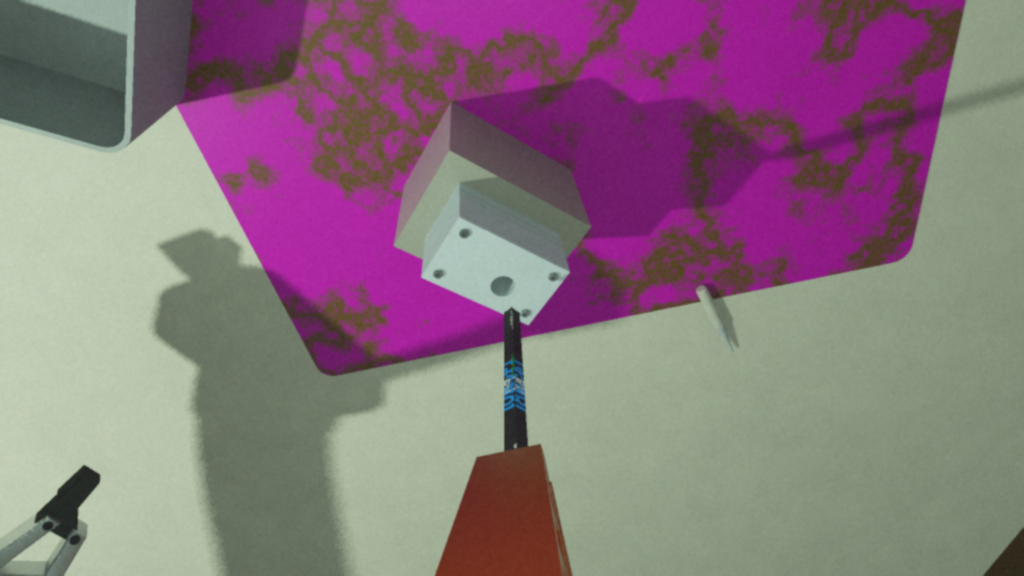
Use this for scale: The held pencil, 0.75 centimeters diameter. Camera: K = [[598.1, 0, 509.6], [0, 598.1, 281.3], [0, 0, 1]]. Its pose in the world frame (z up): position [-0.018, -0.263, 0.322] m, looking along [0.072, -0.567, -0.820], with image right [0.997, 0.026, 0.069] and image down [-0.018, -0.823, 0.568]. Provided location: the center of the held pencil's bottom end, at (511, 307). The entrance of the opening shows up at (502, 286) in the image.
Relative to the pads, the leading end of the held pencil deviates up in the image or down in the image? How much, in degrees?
Down, 3.9°
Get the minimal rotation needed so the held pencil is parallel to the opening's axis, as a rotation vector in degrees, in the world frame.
[14, 4, 0]
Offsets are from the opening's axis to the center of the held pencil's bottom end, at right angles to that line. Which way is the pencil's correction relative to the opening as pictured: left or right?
Left
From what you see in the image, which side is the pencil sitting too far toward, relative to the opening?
The right
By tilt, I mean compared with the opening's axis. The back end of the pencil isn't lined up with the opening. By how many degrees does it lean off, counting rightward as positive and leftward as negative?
-2.0°
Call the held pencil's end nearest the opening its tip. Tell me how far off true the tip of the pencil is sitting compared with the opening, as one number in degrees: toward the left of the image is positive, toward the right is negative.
-2.0°
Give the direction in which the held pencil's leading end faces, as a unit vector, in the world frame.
[0.06, -0.25, -0.97]
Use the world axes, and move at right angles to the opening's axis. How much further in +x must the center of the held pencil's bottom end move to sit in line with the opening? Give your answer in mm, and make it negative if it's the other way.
-2.7
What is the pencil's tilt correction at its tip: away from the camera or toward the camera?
The tip needs 14.8° toward the camera.
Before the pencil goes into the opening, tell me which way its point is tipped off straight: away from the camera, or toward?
Away
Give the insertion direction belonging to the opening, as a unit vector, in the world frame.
[0.00, 0.00, -1.00]
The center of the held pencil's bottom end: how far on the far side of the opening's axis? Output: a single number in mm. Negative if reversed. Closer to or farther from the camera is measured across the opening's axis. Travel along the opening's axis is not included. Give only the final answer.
-0.5
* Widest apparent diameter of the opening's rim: 25 px
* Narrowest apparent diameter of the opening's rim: 20 px
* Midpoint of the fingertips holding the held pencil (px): (516, 476)
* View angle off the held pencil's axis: 22.6°
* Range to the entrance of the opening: 27.2 cm
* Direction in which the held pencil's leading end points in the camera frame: [-0.01, -0.34, 0.94]
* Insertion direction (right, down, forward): [-0.07, -0.57, 0.82]
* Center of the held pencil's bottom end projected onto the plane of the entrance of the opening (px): (508, 284)
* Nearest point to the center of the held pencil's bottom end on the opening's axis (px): (505, 309)
